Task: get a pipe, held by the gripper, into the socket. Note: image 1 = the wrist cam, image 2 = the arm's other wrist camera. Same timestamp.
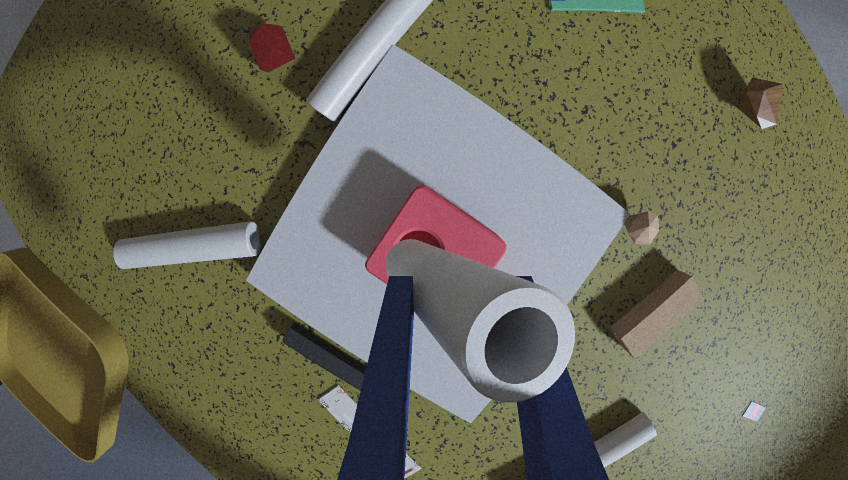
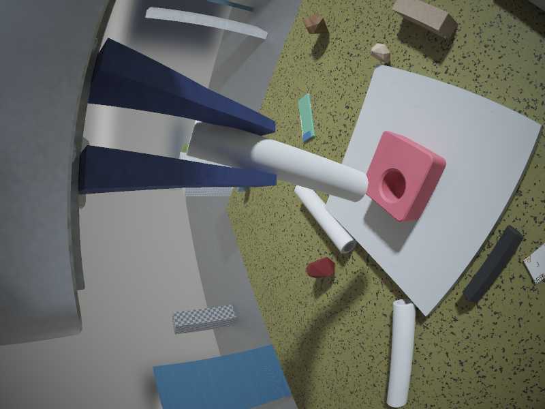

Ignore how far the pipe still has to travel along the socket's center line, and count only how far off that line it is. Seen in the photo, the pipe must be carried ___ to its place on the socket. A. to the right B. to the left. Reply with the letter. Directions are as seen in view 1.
A
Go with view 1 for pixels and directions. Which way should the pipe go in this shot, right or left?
It should go right.
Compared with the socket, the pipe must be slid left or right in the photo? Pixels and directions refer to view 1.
Right
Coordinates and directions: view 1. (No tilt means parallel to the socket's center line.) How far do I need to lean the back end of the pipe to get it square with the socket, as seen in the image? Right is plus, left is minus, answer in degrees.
-13.1°
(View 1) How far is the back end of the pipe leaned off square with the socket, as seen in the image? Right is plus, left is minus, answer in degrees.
13.1°
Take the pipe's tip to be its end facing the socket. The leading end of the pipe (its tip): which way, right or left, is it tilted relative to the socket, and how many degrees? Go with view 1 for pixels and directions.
Left, 13.1°
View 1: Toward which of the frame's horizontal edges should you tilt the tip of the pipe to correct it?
Toward the top edge
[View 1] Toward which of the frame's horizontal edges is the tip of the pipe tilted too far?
Toward the bottom edge
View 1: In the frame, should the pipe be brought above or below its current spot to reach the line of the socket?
Below
